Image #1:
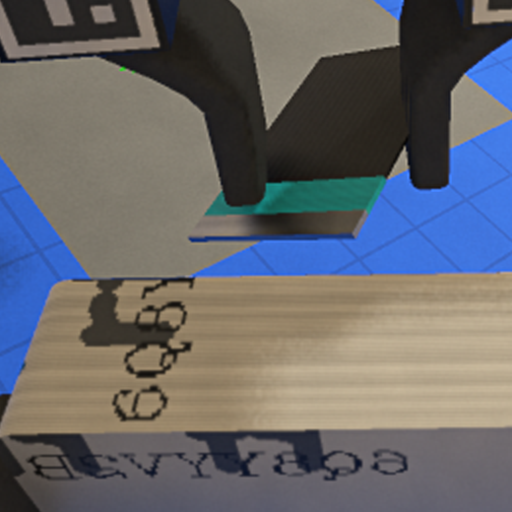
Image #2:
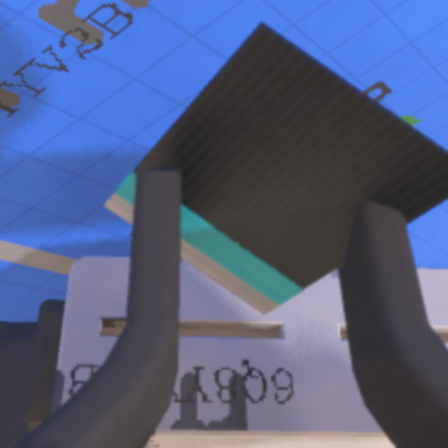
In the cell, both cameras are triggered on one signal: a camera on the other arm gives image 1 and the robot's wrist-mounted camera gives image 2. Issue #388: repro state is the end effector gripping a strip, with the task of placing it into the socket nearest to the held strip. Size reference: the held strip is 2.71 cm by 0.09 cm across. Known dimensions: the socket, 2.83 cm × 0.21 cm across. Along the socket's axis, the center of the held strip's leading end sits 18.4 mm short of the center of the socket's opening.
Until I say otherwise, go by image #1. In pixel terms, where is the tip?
[266, 238]
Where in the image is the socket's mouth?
[268, 350]
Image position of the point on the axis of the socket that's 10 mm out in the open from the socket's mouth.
[278, 274]
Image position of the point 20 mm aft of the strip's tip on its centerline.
[331, 136]
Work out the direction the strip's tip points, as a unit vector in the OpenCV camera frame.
[-0.35, 0.63, -0.69]
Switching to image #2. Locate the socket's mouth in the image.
[193, 328]
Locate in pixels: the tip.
[185, 257]
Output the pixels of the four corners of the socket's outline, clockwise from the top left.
[101, 318], [282, 323], [283, 338], [100, 333]
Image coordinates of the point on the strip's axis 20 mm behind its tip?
[258, 195]
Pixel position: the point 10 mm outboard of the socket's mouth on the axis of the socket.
[200, 306]
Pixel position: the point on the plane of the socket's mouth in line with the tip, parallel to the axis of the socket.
[174, 304]
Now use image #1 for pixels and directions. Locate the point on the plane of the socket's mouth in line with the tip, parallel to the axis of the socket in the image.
[246, 368]
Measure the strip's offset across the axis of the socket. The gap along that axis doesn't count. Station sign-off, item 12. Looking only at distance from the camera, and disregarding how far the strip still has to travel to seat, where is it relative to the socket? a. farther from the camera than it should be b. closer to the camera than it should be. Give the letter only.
a
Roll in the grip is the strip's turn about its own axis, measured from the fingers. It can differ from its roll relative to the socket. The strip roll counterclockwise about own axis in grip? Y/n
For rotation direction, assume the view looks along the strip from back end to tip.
no
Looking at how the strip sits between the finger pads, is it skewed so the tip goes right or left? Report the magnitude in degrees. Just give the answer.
26.4° left
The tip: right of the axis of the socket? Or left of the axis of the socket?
left
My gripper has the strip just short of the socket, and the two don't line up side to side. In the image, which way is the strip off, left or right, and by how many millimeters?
Left, 2 mm
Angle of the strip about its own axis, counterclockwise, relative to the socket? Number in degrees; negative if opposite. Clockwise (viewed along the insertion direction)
-23.4
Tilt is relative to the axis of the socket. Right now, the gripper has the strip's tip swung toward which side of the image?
Left
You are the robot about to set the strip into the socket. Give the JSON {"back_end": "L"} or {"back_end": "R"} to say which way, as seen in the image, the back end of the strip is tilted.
{"back_end": "R"}
